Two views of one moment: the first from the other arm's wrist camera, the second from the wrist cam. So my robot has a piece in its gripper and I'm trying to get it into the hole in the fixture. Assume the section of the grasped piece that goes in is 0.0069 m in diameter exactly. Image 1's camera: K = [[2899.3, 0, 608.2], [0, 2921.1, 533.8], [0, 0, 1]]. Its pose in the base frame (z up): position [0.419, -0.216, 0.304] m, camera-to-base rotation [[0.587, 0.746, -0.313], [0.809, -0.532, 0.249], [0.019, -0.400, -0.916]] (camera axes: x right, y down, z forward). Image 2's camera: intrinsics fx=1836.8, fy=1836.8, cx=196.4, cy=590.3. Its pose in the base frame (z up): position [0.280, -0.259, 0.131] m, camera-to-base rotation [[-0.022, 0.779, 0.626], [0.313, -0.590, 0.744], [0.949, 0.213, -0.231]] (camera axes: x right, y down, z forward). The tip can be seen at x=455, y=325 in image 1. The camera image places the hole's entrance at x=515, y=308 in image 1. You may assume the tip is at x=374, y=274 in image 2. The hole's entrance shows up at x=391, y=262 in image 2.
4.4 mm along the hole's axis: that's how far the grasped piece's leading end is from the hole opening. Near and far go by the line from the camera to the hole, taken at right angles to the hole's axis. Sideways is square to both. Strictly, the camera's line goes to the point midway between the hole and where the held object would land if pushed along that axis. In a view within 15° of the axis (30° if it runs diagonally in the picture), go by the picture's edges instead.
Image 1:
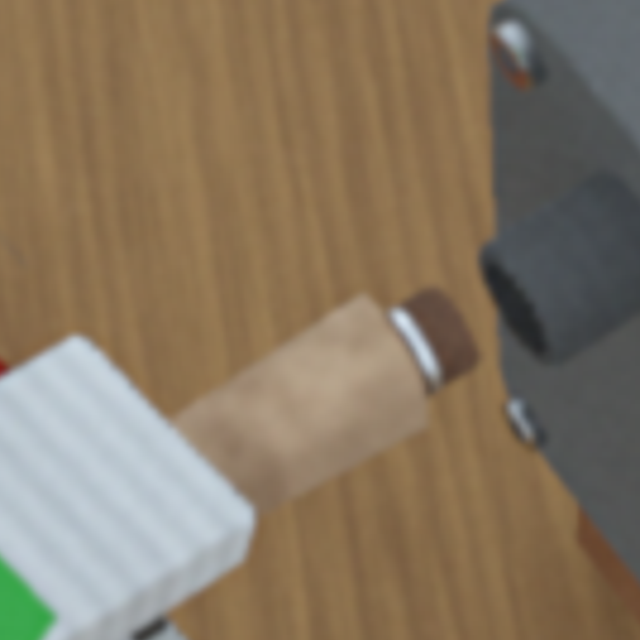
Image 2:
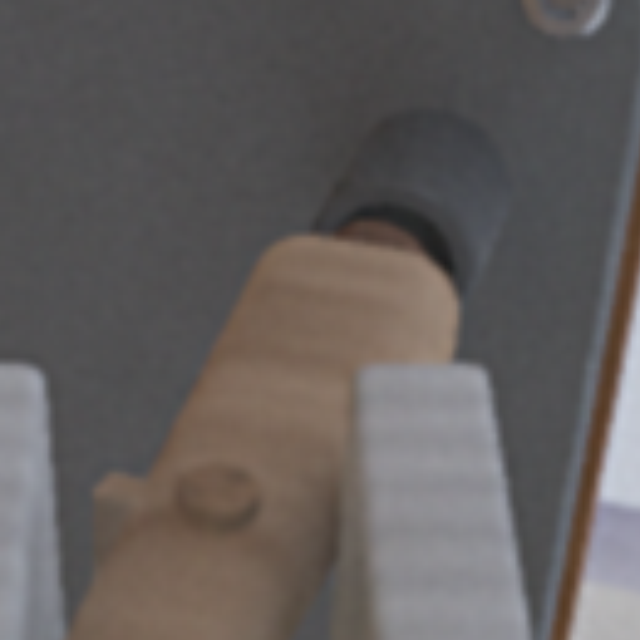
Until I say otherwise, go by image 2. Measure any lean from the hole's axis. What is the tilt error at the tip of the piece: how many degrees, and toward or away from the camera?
2° away from the camera

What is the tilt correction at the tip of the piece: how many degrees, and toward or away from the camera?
2° toward the camera

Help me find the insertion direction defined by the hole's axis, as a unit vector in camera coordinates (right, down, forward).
[0.31, -0.59, 0.74]

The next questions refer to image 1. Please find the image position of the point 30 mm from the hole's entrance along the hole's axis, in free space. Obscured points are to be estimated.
x=174, y=524

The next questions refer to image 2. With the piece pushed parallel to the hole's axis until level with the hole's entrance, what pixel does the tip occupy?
x=392, y=240

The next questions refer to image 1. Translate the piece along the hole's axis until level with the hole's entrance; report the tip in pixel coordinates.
x=504, y=294

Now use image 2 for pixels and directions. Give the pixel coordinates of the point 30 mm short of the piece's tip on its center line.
x=223, y=553

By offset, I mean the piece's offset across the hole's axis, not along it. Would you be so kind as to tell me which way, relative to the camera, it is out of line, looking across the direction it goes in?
Toward the camera

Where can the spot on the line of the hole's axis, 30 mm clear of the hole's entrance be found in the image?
x=248, y=539
